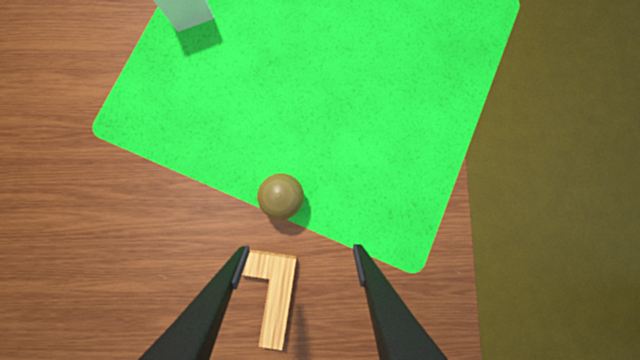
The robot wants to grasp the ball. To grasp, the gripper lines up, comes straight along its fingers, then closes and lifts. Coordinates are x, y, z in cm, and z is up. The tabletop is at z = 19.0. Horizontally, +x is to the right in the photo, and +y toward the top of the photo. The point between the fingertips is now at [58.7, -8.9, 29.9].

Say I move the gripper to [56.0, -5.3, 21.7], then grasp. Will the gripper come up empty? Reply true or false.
false
